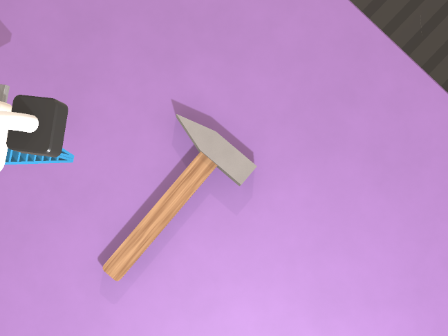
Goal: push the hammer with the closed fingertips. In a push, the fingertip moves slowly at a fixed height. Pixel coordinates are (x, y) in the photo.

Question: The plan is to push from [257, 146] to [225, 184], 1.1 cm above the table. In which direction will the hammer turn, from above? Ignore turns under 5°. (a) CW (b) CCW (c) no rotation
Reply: a
